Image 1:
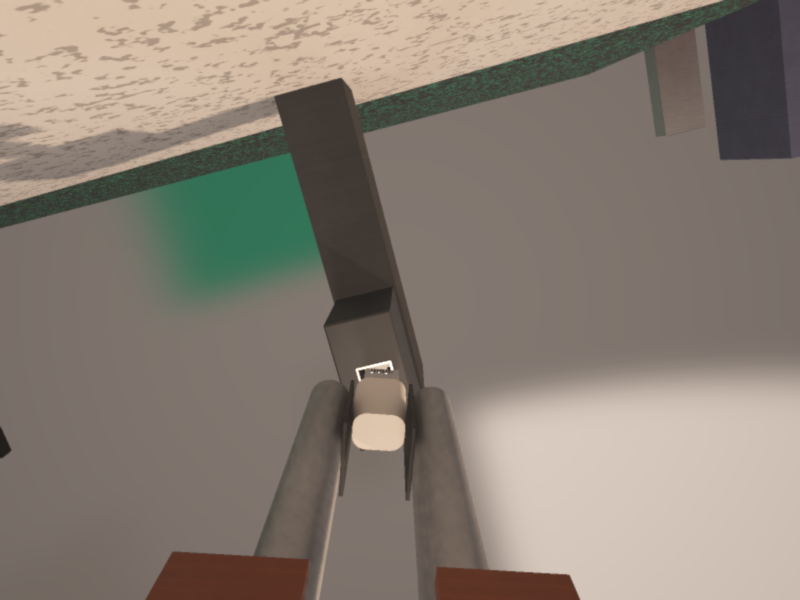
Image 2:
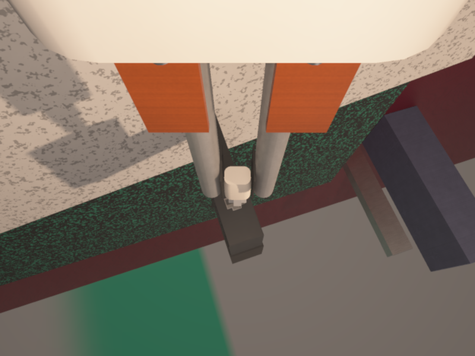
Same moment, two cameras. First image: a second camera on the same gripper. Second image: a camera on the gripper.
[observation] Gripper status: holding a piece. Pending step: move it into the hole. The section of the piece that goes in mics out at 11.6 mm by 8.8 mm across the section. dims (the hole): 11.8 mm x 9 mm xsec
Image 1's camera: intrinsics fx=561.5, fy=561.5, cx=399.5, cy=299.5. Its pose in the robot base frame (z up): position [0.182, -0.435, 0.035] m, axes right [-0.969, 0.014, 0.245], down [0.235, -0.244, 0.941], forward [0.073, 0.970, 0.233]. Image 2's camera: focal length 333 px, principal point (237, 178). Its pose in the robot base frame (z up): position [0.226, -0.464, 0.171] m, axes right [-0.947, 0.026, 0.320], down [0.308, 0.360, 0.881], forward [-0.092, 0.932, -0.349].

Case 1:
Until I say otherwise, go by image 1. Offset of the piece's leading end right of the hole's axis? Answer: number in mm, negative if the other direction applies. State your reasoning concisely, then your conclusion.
Tip at (381, 377), hole at (376, 375)
Gap along the axis ≈ 3.8 mm
Pushed straight in, it lands at (381, 373)
Its miss has a component of 5.7 px right
Scale that way ≈ 2.79 px/mm
Offset = 5.7 / 2.79 = 2.0 mm
So: +2.0

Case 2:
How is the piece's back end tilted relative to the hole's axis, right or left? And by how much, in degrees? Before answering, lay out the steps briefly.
Tip at (381, 377)
30 mm back along its center line: (379, 414)
If it were straight, that would be at (376, 415)
The difference has a component of 2.6 px right
At about 3.33 px/mm, that's 2.6 / 3.33 = 0.8 mm
Its back end leans asin(0.8 / 30) = 2° that way, so its tip points left
So: Right, 2°

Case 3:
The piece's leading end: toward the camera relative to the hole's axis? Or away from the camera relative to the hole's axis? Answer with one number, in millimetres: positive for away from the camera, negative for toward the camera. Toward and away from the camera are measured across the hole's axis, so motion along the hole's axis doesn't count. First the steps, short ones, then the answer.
Image 1: tip at (381, 377), hole at (376, 375)
Image 2: tip at (237, 198), hole at (234, 201)
Let g be the gap along the axis, d the offset away from image 1's camera, and s the offset to the right in image 1
s ≈ 2.0 mm
In image 1 it looks 0.6 mm out along the axis: 0.37 g + 0.93 d - 0.01 s = 0.6
In image 2 it looks 1.6 mm out along the axis: 0.3 g - 0.94 d - 0.16 s = 1.6
Solving: g = 3.8 mm, d = -0.8 mm
So: -0.8

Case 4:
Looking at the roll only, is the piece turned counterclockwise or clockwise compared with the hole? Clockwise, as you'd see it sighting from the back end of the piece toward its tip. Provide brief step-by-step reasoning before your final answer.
Across its tip, its midline runs from (364, 376) to (397, 378)
Matched to the hole, that would run from (365, 381) to (397, 373)
So it's rolled about 19° clockwise
So: Clockwise

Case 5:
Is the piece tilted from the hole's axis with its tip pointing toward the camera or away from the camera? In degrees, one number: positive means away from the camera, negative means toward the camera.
+1

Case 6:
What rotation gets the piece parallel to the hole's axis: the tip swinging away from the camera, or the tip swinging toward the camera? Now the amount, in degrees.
Toward, 1°

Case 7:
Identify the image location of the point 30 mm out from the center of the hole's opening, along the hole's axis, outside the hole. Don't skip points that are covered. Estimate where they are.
(370, 411)

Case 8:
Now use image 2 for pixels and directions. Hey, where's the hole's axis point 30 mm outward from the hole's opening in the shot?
(232, 186)

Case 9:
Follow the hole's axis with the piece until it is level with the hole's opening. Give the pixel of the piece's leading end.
(237, 200)

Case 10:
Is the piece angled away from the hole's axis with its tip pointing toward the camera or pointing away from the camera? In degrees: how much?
0°
